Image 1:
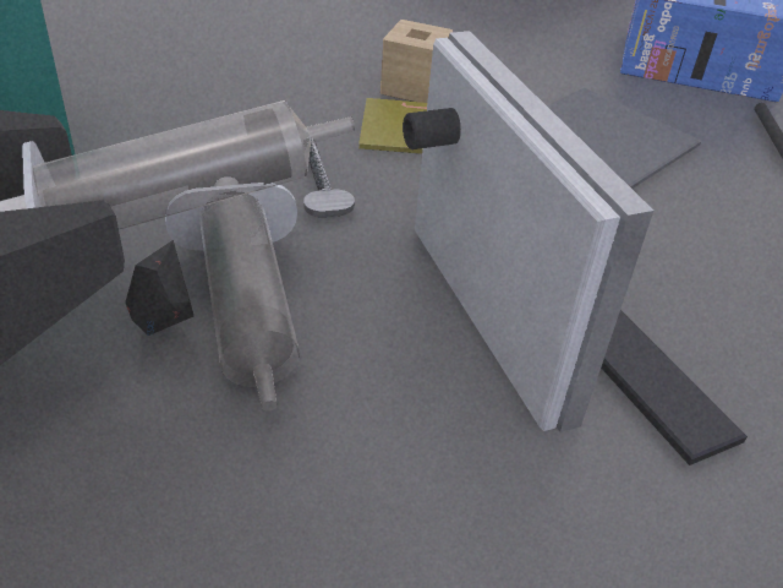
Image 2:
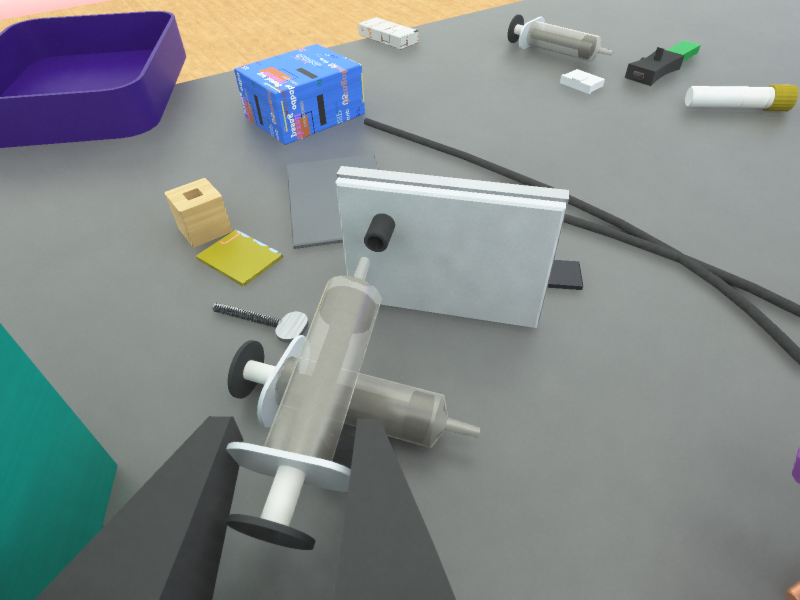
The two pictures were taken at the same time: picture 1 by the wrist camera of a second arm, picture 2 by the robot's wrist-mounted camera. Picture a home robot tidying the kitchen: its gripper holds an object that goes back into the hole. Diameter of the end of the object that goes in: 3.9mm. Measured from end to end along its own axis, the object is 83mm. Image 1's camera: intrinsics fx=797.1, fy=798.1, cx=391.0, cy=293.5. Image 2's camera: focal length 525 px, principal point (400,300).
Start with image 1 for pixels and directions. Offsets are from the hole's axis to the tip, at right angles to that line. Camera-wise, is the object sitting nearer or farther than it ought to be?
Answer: nearer
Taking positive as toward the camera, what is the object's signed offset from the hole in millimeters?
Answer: +3 mm
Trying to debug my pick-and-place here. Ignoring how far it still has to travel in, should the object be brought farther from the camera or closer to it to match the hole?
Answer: Farther
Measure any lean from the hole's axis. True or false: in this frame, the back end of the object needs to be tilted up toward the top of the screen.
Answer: True
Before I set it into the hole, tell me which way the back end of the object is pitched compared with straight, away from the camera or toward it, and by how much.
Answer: Away from the camera by 5°
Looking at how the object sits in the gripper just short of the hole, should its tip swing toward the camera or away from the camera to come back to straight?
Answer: Its tip should swing 5° away from the camera.
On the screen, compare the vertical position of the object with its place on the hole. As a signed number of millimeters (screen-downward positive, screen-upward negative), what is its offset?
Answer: -3 mm
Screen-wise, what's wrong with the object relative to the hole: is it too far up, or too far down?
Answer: It's too far up on the screen.
